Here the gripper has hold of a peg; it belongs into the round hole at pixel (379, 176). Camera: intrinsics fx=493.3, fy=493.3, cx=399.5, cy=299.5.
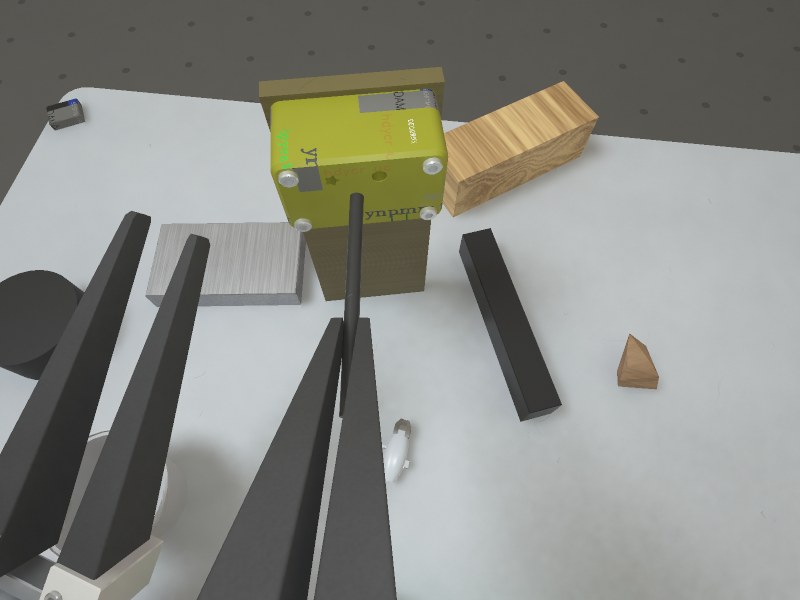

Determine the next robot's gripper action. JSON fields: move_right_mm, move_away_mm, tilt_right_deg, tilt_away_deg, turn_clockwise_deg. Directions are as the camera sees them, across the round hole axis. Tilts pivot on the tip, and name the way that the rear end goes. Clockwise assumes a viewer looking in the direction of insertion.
{"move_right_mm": 8.0, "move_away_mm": 3.6, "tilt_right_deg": 6, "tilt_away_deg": -1, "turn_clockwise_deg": 0}
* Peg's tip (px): (356, 196)
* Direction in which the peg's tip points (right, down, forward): [0.00, -0.91, 0.40]
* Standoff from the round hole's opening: 10.1 mm
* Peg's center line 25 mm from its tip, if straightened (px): (363, 265)
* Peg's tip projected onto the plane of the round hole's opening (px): (354, 171)
